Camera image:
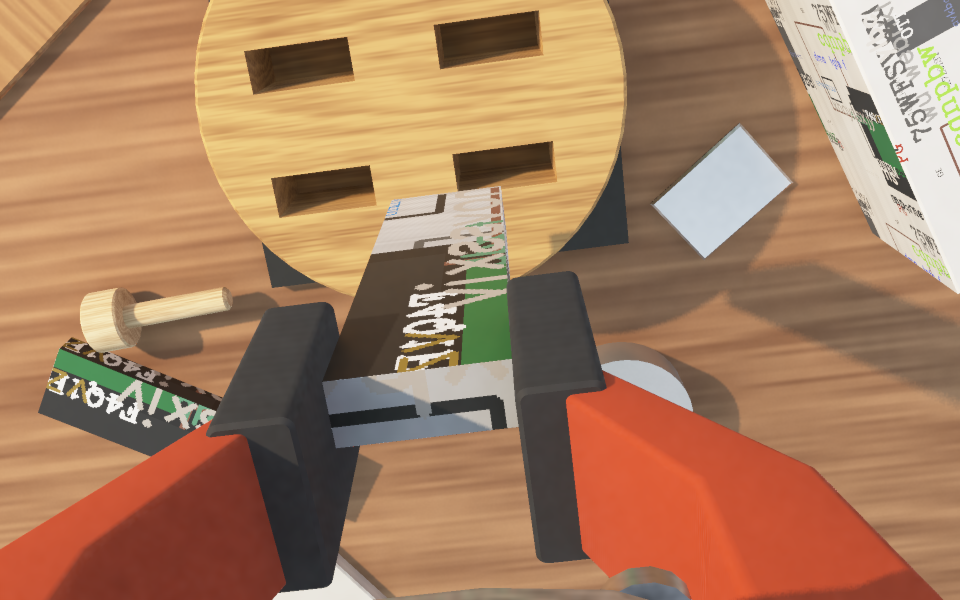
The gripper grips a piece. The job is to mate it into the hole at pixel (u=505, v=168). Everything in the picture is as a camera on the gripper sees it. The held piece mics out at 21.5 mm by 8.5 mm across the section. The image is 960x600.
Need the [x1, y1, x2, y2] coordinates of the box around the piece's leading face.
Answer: [391, 185, 506, 241]

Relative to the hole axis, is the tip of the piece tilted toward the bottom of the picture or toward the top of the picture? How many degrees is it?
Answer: 0°

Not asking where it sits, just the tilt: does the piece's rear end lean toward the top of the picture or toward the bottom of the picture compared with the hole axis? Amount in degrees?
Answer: 0°

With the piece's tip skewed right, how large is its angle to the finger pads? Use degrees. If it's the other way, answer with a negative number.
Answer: 0

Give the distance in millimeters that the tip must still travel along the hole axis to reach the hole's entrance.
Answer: Hard to tell when looking along the axis: roughly 9 to 31 mm. A side view would settle it.

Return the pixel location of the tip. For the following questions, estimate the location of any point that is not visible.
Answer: [449, 213]

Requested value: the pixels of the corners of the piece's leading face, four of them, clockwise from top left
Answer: [391, 200], [500, 185], [506, 227], [398, 241]

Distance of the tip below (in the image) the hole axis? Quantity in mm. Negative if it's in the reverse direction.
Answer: 3.6

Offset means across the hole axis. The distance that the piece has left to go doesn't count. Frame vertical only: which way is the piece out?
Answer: Toward the bottom

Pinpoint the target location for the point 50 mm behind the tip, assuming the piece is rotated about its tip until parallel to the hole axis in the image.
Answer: [437, 300]

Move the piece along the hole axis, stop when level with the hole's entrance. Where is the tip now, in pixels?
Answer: [453, 184]

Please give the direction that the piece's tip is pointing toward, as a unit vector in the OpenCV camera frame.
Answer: [0.00, -0.34, 0.94]

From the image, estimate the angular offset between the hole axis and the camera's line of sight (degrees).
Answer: 12°
